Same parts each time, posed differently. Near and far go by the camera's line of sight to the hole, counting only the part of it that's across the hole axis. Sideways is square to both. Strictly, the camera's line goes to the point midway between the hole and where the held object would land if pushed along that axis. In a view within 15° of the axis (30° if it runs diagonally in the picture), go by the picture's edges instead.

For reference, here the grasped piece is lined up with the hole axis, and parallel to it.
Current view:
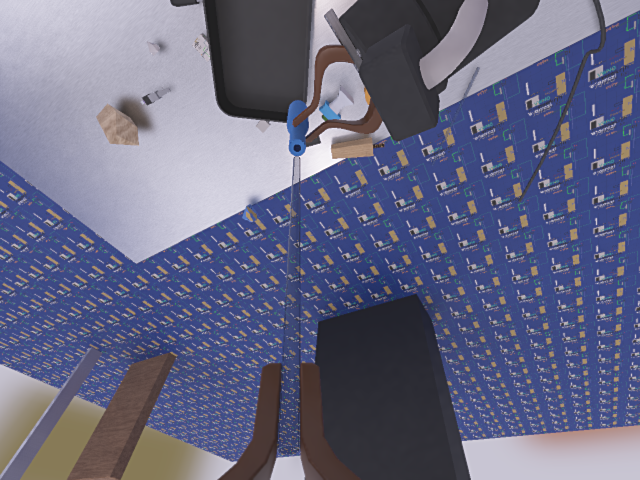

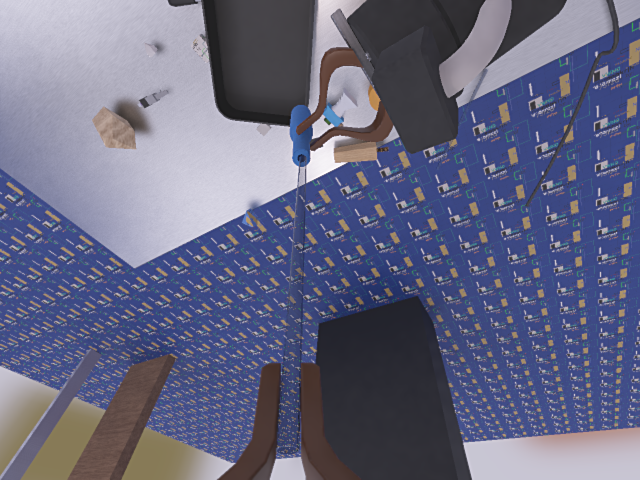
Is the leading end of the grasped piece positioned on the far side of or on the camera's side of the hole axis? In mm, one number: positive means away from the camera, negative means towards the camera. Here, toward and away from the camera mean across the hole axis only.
-1

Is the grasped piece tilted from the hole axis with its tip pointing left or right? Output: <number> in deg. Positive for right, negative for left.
1.5
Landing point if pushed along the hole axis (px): (303, 156)
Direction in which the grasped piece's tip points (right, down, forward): [-0.03, -0.58, 0.81]

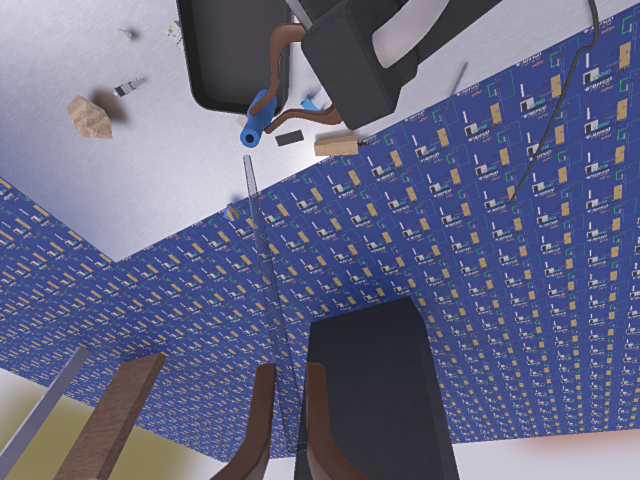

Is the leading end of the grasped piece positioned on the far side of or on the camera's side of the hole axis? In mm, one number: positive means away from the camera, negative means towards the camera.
9

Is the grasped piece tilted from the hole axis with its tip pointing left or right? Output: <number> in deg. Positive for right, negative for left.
-10.6
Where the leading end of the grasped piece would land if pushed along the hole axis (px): (248, 154)
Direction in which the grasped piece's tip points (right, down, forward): [-0.25, -0.58, 0.78]

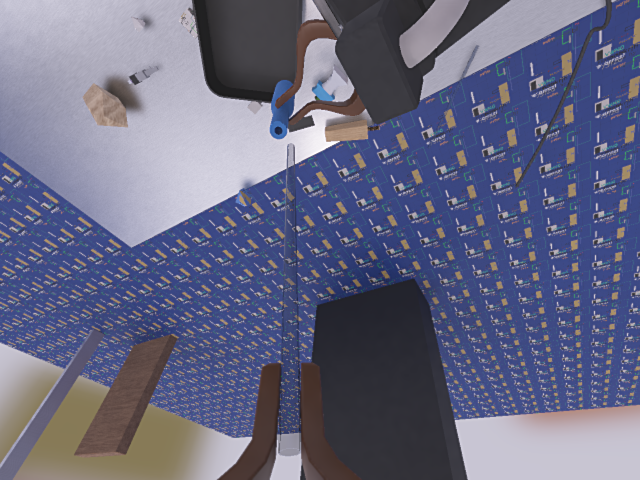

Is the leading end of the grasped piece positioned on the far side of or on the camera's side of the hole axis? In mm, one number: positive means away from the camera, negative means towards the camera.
1

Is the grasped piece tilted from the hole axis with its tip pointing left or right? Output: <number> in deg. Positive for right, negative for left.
-1.4
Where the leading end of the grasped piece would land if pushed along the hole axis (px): (291, 134)
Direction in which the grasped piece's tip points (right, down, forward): [-0.07, -0.62, 0.78]

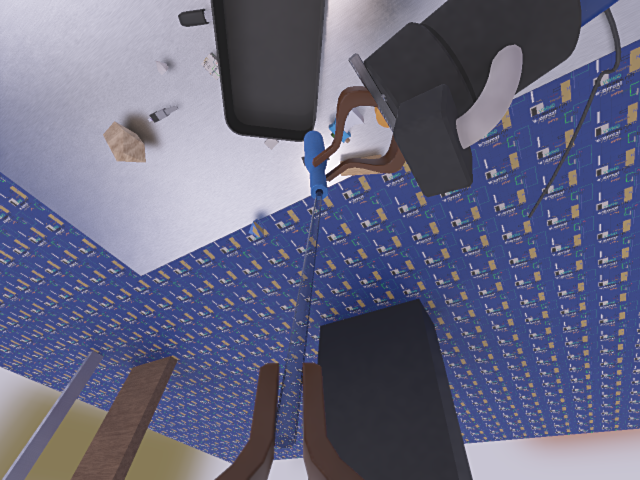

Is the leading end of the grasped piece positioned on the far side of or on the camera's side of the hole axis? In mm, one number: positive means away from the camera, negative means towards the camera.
2

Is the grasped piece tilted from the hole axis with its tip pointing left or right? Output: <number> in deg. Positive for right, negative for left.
4.3
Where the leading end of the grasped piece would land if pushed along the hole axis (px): (319, 194)
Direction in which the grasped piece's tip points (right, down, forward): [0.04, -0.43, 0.90]

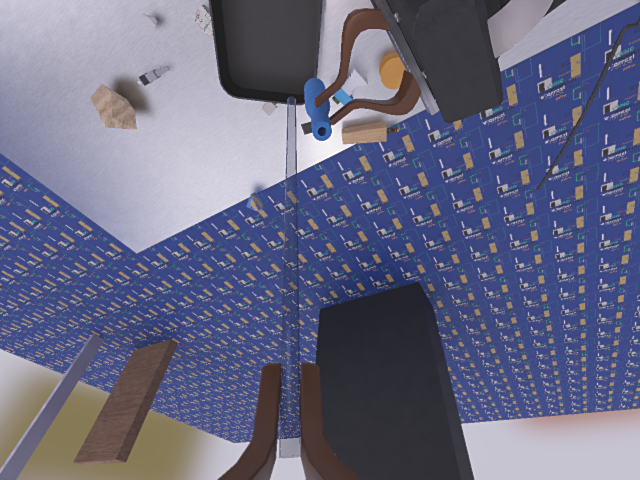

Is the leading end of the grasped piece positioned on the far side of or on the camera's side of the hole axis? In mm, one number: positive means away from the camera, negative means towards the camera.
-18
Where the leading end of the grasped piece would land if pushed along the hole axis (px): (291, 99)
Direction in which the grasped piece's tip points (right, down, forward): [-0.06, -0.76, 0.64]

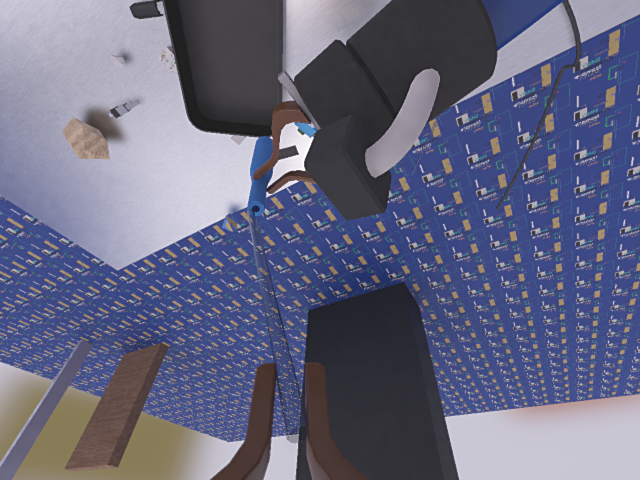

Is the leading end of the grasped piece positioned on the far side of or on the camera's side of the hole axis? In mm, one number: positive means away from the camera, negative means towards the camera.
1

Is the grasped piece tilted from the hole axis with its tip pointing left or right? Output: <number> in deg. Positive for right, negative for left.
-6.0
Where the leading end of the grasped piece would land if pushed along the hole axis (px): (251, 209)
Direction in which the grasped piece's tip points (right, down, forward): [-0.26, -0.35, 0.90]

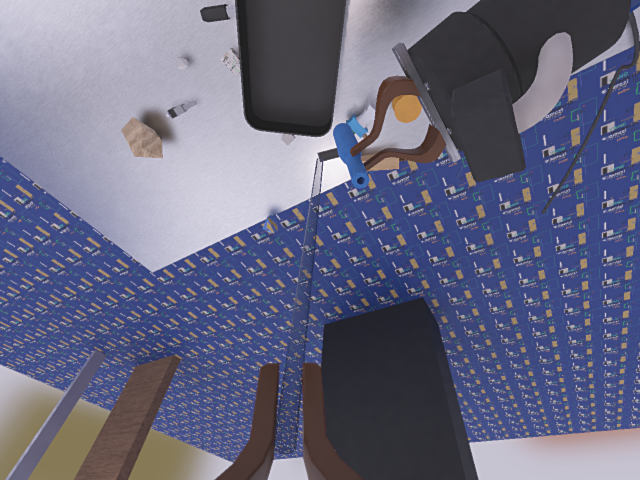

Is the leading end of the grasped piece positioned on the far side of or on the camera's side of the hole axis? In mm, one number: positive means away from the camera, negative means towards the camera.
-23

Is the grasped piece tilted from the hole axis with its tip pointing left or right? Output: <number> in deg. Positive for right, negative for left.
5.2
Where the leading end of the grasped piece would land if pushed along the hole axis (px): (319, 158)
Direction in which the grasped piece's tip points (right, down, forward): [0.04, -0.58, 0.82]
